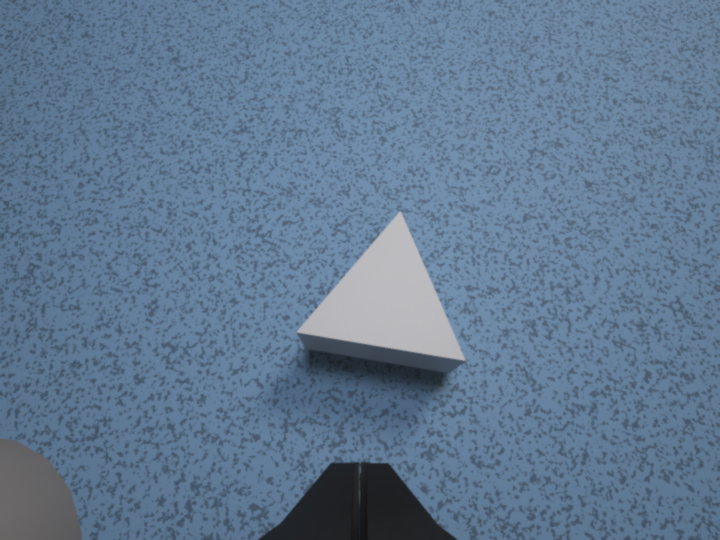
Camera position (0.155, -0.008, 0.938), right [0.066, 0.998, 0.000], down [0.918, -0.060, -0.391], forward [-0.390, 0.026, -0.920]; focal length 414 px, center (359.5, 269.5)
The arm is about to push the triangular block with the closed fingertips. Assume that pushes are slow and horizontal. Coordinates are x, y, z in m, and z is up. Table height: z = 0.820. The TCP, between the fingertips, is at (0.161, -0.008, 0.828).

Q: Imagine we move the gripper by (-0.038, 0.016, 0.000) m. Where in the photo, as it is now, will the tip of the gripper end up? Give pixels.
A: (407, 316)

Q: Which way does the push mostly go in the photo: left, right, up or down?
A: up

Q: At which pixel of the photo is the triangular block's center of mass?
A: (385, 308)

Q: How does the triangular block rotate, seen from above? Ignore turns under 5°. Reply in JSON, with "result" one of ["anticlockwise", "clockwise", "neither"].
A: {"result": "anticlockwise"}

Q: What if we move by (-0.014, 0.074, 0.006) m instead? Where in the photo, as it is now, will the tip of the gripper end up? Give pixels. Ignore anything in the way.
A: (657, 389)

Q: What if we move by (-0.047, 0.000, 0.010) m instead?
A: (348, 277)
